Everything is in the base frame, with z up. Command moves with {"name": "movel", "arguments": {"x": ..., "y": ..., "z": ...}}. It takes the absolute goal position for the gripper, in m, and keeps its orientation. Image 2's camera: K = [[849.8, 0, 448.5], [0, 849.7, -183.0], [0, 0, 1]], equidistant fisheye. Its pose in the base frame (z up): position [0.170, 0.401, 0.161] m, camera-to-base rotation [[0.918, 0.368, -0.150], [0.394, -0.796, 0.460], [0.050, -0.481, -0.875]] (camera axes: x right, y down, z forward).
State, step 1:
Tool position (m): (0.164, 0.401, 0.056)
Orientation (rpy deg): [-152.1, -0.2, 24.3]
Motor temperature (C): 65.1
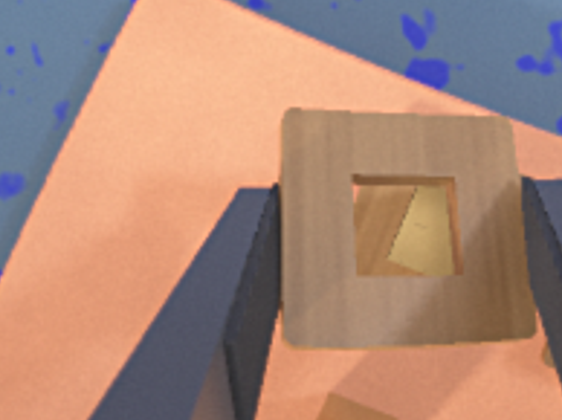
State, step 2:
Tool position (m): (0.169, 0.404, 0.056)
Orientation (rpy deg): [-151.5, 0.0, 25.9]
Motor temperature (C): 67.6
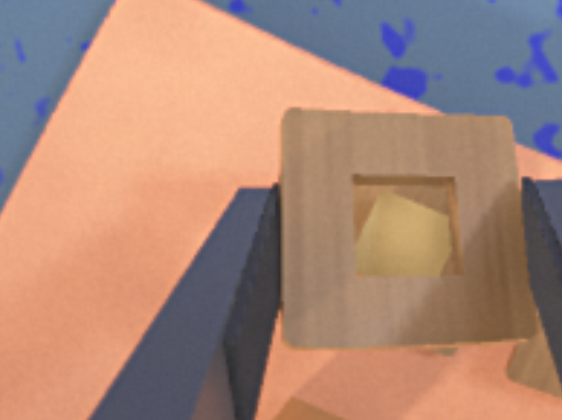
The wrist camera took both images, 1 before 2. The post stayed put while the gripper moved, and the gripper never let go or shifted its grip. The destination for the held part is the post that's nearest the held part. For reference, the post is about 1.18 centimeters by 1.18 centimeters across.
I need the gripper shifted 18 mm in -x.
{"name": "movel", "arguments": {"x": 0.151, "y": 0.404, "z": 0.056}}
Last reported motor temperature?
67.6 C
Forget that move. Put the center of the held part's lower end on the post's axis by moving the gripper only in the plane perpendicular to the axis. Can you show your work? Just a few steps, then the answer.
Now at (0.169, 0.404, 0.056)
Move by (0.001, -0.001, 0.000)
x: 0.169 + 0.001 = 0.170
y: 0.404 - 0.001 = 0.403
z: 0.056 + 0.000 = 0.056
Final answer: {"name": "movel", "arguments": {"x": 0.170, "y": 0.403, "z": 0.056}}
